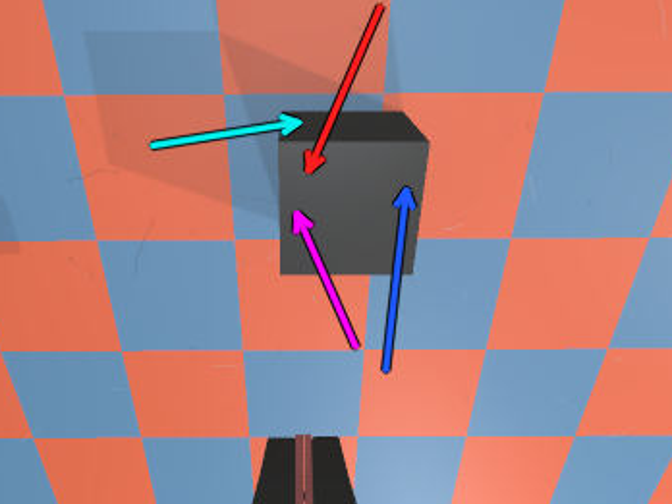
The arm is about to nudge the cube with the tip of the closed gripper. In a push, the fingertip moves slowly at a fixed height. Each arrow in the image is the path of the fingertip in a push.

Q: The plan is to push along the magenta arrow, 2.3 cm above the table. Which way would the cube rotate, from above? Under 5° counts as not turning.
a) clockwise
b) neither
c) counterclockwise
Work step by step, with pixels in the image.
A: The push goes from [355, 346] to [297, 214].
In the image, it goes mostly up.
The center of mass is at [344, 189]. Projected to the push's height, it's at [346, 197].
The push's line passes left of the center of mass.
Pushing up, left of the center of mass, turns it clockwise.
Answer: a
